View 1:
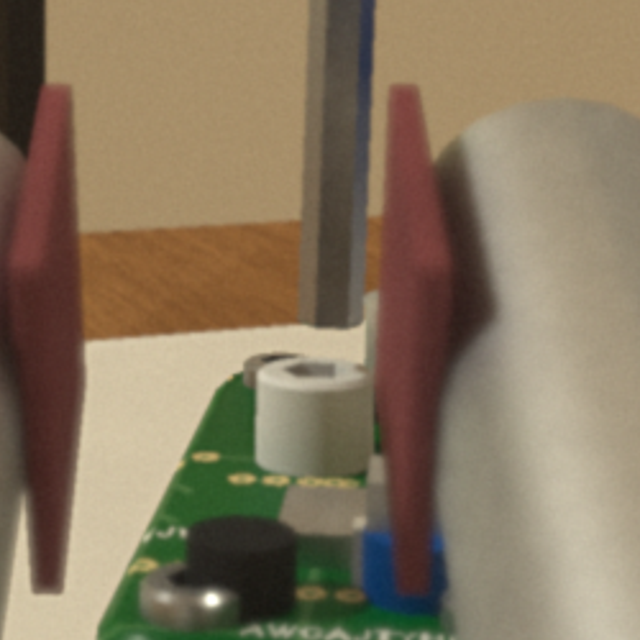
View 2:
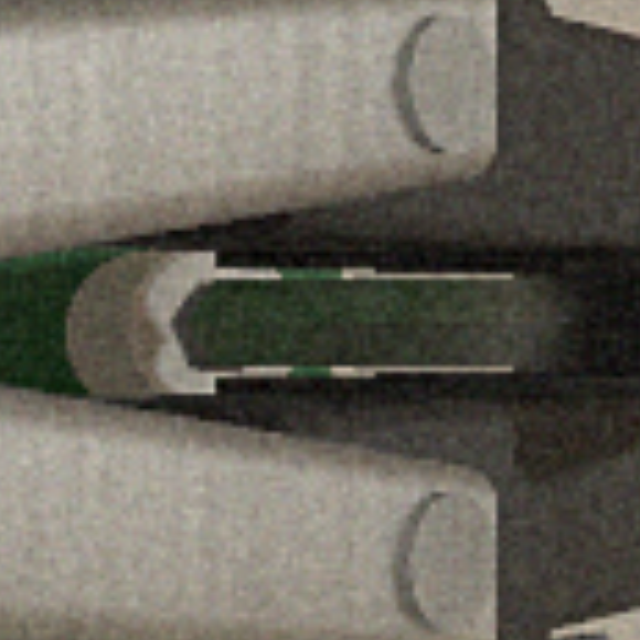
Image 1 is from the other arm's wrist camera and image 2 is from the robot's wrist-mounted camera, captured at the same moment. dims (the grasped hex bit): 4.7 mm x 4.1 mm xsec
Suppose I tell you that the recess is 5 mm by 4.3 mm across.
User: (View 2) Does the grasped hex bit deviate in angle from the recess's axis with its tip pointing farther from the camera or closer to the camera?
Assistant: farther

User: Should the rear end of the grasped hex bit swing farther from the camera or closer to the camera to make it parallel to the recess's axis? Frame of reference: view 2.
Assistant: farther

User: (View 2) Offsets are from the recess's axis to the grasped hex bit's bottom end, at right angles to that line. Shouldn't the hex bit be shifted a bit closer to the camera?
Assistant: No

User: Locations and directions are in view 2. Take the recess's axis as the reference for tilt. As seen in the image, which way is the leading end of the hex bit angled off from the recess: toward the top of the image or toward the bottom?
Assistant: top

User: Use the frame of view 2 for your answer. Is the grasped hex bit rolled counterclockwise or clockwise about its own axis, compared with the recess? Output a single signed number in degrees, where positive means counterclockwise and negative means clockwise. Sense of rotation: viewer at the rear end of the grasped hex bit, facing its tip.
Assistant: 6

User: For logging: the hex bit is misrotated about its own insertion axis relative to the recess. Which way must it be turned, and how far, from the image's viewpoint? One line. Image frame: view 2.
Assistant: clockwise 6 degrees
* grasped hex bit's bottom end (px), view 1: (330, 325)
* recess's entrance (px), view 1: (315, 370)
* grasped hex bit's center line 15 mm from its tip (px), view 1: (338, 115)
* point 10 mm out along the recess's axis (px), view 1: (317, 232)
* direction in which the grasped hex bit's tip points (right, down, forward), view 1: [-0.03, 1.00, 0.08]
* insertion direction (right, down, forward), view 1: [-0.01, 0.99, 0.14]
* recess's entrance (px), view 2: (219, 328)
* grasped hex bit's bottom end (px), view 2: (234, 322)
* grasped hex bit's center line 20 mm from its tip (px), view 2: (451, 322)
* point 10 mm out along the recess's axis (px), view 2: (326, 316)
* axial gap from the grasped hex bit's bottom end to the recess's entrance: 3.3 mm
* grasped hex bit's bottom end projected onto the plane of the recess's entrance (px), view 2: (199, 326)
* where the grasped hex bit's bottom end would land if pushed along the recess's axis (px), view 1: (329, 370)
